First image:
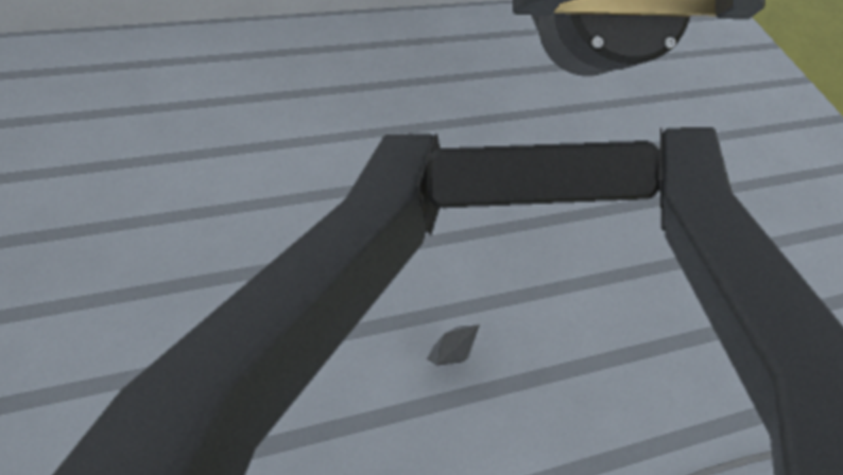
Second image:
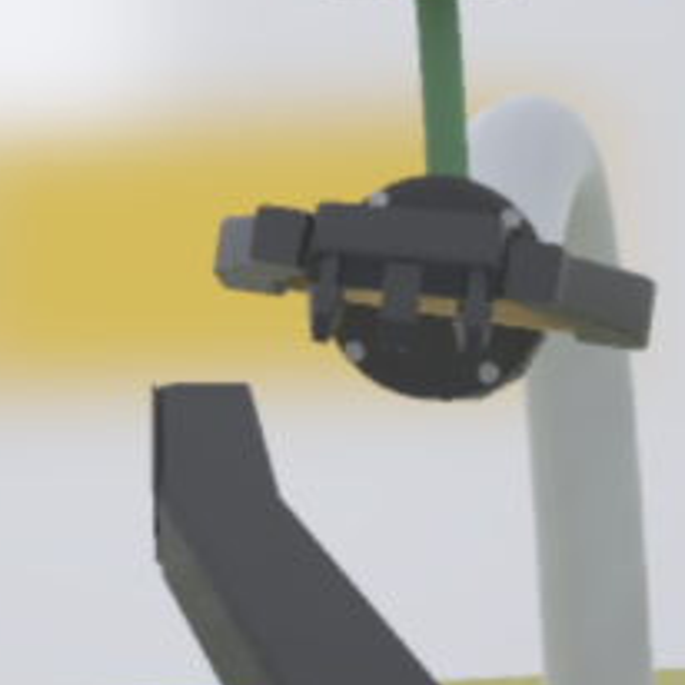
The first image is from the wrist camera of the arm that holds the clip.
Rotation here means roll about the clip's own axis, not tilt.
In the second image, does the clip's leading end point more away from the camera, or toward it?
toward
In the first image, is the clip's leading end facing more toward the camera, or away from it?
away
